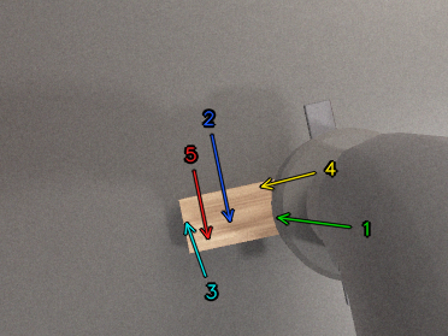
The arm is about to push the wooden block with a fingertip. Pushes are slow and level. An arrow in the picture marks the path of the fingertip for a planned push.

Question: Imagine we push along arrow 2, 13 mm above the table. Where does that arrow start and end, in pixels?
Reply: From [211, 135] to [229, 220]

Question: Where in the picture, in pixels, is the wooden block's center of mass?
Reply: [239, 213]

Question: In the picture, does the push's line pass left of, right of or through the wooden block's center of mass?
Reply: Left of it

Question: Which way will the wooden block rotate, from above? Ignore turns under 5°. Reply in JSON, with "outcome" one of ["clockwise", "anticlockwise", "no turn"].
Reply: {"outcome": "anticlockwise"}
